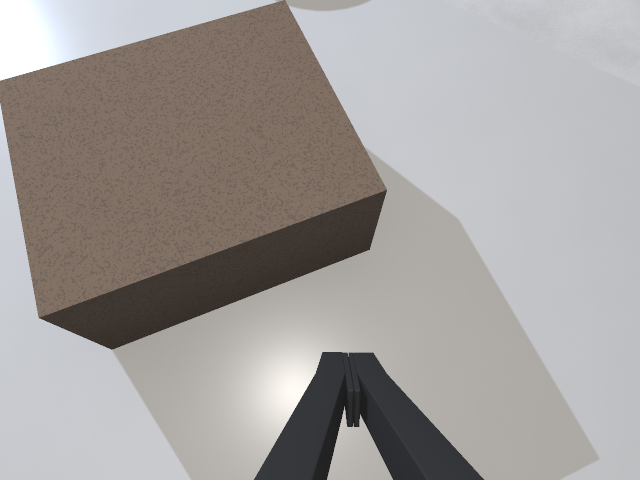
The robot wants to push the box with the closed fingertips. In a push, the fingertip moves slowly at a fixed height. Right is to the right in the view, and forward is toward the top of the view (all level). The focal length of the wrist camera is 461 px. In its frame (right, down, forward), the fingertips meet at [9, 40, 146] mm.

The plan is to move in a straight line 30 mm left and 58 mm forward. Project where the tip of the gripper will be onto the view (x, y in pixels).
[260, 204]

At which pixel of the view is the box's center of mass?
[199, 173]

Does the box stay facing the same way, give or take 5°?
No

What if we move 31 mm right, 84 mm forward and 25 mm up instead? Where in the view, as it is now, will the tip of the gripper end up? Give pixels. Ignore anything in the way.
[437, 102]

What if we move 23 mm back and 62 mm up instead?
[374, 453]
